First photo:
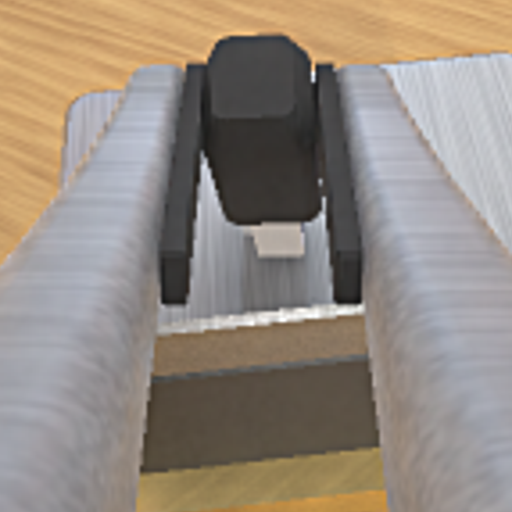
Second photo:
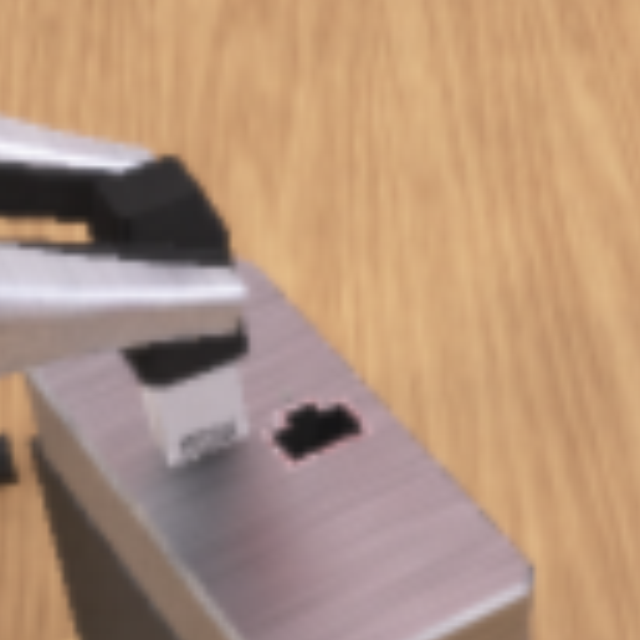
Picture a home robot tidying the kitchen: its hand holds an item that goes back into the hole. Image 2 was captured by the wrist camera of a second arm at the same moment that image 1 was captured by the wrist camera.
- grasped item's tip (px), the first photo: (281, 215)
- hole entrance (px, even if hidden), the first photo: (310, 128)
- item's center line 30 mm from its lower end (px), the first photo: (260, 115)
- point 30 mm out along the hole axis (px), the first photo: (312, 14)
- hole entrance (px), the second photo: (317, 432)
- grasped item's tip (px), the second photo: (201, 437)
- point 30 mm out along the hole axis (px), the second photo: (305, 254)
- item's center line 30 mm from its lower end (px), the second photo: (161, 251)
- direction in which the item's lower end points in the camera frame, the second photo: [0.07, 0.61, 0.79]
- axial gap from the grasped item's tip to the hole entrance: 2 mm
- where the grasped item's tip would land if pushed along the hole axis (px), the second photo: (202, 445)
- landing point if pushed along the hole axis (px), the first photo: (281, 220)
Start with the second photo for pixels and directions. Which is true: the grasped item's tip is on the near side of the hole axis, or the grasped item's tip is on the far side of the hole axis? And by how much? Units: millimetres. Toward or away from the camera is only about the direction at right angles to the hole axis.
near side, 1 mm
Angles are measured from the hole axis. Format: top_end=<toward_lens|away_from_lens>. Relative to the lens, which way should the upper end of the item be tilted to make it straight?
top_end=toward_lens
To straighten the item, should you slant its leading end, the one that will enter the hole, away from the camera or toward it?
away
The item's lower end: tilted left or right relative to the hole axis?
right
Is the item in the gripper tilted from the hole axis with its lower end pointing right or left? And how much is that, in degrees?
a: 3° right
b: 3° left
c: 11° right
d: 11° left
a
